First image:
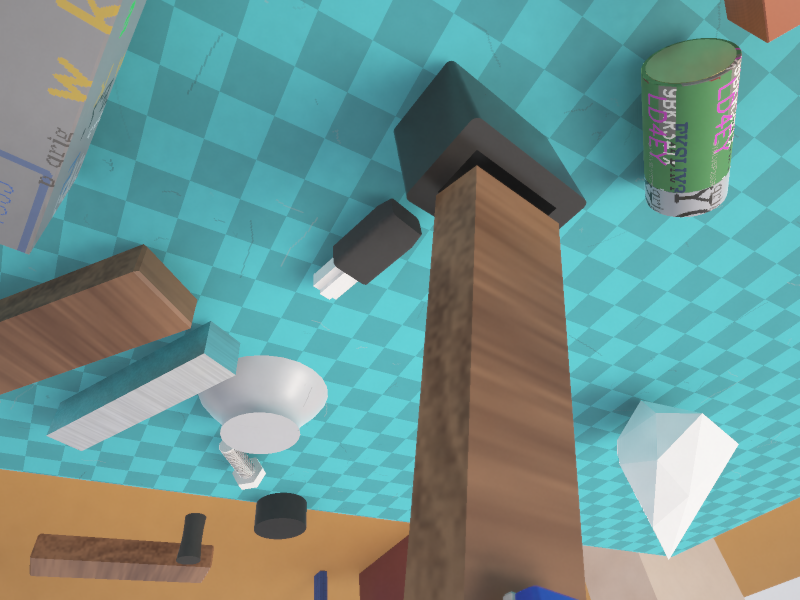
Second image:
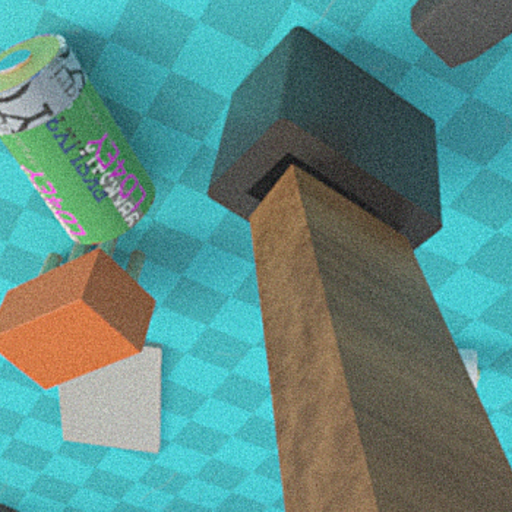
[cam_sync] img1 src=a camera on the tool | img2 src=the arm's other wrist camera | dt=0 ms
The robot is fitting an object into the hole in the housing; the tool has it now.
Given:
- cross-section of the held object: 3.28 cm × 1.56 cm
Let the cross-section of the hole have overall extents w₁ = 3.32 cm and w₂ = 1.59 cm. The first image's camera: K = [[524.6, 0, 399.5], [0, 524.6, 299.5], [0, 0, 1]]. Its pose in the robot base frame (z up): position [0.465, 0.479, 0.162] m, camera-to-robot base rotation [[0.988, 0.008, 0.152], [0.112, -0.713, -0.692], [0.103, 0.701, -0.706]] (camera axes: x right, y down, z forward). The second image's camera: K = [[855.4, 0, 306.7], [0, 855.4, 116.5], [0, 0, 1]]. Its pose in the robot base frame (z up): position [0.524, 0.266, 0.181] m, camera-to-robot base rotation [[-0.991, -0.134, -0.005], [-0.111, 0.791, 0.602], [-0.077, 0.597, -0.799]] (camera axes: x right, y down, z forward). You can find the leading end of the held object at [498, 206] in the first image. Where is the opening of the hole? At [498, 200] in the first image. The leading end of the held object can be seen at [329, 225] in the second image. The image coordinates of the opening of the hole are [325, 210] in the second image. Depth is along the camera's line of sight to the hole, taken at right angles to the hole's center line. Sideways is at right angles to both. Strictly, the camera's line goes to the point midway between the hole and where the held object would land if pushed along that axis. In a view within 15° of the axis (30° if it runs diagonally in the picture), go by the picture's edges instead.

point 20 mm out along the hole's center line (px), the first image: [516, 243]
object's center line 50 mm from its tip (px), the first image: [498, 371]
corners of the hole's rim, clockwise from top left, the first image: [476, 149], [556, 208], [517, 243], [437, 192]
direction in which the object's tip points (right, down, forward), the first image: [0.10, -0.86, 0.51]
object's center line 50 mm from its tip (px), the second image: [371, 370]
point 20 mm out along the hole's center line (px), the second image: [319, 275]
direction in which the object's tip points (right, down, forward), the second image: [-0.12, -0.37, 0.92]
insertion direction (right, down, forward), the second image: [0.08, -0.60, 0.80]
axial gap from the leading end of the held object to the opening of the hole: 4 mm
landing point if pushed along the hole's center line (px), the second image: [330, 213]
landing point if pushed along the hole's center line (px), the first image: [495, 198]
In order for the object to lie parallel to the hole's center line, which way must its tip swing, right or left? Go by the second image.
right
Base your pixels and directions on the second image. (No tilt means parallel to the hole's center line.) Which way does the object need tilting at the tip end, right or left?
Right
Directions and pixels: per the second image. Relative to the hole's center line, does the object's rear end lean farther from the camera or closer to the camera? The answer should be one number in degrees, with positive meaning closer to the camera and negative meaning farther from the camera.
15
